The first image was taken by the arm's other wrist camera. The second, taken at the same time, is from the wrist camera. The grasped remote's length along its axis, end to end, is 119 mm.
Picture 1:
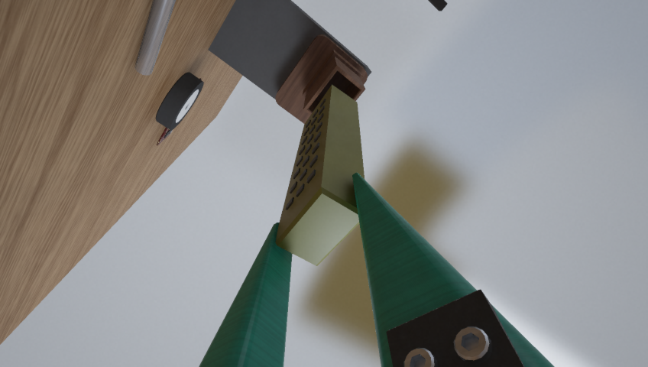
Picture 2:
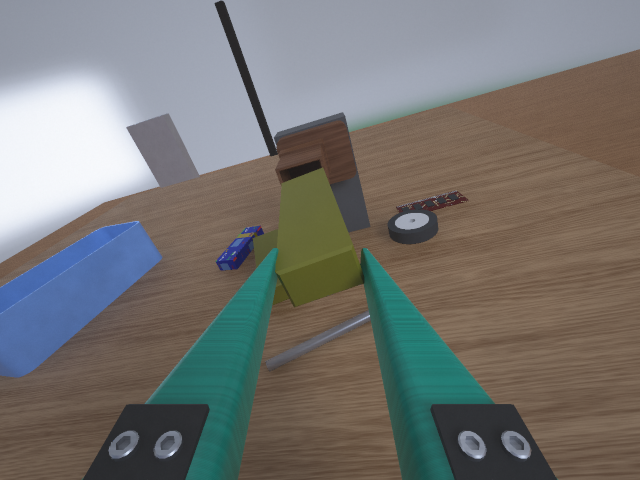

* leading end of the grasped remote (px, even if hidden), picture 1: [330, 112]
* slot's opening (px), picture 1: [333, 99]
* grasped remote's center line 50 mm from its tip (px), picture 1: [326, 146]
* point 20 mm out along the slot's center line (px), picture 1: [334, 107]
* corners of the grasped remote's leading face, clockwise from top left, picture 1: [332, 86], [354, 102], [328, 136], [307, 123]
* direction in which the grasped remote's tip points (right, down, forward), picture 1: [0.06, -0.55, 0.83]
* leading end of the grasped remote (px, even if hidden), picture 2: [307, 187]
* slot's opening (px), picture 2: [302, 178]
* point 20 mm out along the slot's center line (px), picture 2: [301, 186]
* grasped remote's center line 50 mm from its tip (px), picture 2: [311, 212]
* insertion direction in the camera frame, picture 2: [0.00, -0.49, 0.87]
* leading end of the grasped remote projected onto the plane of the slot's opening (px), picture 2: [308, 177]
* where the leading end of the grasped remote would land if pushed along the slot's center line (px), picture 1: [329, 103]

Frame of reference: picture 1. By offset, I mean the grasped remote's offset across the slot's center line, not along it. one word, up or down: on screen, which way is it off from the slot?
down

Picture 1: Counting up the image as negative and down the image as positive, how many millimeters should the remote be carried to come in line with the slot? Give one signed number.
-2.9 mm

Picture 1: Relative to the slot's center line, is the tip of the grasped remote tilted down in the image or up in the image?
up

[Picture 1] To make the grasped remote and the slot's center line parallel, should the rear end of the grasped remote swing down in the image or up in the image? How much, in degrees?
up, 4 deg

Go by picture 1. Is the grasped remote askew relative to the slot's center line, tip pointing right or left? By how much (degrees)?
right, 3 deg

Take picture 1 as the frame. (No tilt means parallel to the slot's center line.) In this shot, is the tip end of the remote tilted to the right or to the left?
It's tilted to the right.

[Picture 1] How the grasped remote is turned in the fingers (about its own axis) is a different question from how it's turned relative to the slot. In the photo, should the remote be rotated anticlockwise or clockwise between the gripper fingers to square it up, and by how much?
It should be rotated 20° clockwise between the fingers.

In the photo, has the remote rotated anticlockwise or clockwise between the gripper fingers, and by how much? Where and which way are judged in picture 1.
It has rotated 20° anticlockwise between the fingers.

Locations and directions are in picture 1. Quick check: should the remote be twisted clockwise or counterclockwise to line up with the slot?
clockwise

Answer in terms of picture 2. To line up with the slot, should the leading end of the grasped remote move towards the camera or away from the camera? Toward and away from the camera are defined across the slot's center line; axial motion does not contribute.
away
